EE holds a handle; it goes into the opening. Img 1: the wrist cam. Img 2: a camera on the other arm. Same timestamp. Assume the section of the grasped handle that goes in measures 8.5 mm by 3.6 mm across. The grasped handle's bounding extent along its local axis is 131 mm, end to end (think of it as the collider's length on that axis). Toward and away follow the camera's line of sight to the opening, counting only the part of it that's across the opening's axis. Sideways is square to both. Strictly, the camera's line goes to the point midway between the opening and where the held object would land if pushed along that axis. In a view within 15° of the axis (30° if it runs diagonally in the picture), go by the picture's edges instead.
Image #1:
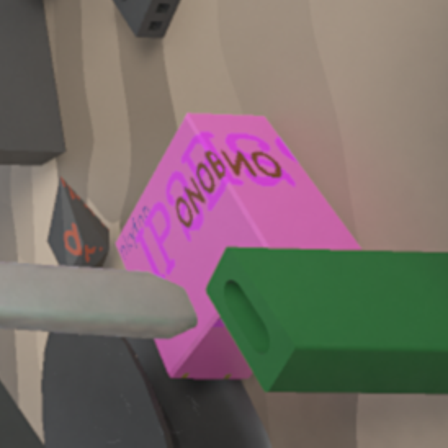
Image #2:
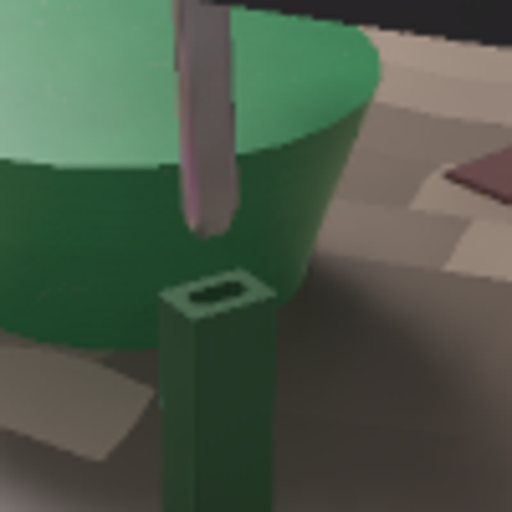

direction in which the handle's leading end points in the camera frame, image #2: [0.09, 0.90, 0.42]
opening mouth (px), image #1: [245, 315]
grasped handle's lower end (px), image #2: [211, 232]
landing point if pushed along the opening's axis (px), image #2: [211, 286]
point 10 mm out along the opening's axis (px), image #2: [217, 230]
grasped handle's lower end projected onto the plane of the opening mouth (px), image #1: [253, 307]

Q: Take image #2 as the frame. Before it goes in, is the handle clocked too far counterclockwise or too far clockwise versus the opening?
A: clockwise

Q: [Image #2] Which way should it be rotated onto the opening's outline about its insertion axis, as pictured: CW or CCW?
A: CCW
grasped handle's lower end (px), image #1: [187, 306]

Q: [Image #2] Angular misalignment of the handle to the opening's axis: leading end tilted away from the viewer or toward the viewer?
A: away

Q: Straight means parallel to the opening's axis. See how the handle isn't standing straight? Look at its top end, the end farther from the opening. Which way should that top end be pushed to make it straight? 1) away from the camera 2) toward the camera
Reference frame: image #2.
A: 1
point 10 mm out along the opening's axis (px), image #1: [172, 314]
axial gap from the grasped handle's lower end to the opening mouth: 8.8 mm

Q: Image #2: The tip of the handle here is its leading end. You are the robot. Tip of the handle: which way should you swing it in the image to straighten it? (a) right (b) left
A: b

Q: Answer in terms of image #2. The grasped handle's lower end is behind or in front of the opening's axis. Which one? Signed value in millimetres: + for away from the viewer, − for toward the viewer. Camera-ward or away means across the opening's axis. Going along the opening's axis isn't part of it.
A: 2.1

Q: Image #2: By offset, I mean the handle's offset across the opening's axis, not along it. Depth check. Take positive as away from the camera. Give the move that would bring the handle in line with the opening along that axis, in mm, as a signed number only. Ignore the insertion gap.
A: -2.1
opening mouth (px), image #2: [217, 293]
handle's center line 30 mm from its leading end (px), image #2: [202, 38]
